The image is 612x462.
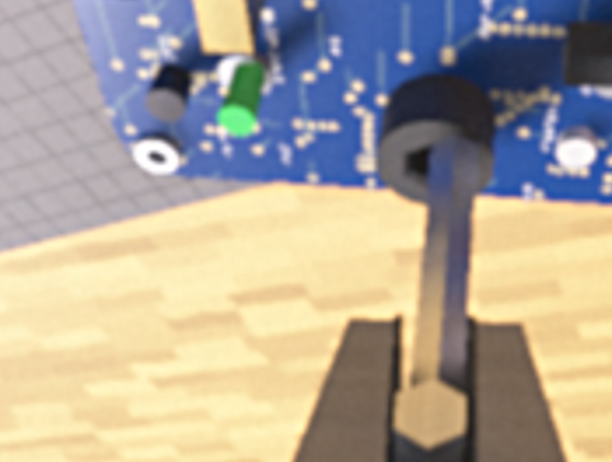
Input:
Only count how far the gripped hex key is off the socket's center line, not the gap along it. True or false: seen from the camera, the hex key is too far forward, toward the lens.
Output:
True
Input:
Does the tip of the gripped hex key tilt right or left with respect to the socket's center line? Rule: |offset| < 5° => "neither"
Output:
neither
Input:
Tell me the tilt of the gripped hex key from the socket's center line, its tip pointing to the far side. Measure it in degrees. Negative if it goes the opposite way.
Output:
0.7
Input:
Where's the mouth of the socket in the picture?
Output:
(434, 167)
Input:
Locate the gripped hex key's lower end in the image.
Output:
(455, 151)
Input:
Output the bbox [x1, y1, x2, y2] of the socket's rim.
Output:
[409, 147, 458, 185]
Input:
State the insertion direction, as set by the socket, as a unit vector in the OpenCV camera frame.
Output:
[0.09, -0.81, 0.58]
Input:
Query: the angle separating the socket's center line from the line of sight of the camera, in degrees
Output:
45.5
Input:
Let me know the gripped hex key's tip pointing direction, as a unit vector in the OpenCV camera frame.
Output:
[0.07, -0.80, 0.59]
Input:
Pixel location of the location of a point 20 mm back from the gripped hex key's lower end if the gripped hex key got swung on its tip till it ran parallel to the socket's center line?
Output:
(441, 293)
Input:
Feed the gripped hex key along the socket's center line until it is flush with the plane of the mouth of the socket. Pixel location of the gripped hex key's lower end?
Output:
(455, 150)
